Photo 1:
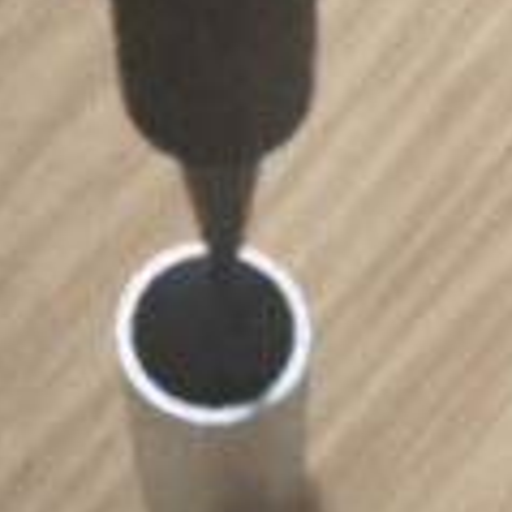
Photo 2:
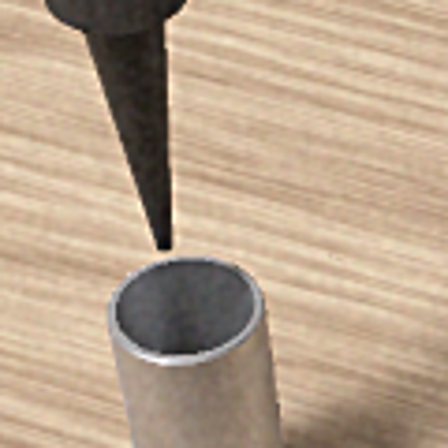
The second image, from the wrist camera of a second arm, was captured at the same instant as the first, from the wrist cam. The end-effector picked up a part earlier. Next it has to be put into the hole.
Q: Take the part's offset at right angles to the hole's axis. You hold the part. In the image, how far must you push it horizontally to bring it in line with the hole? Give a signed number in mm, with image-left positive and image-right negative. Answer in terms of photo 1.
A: +1 mm
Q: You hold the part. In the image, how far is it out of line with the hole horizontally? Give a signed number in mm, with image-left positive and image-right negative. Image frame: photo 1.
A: -1 mm
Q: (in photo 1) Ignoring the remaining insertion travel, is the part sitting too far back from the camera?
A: Yes.
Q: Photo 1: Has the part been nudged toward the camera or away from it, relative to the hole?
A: Away from it
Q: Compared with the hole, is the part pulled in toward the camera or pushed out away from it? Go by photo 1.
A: Pushed out
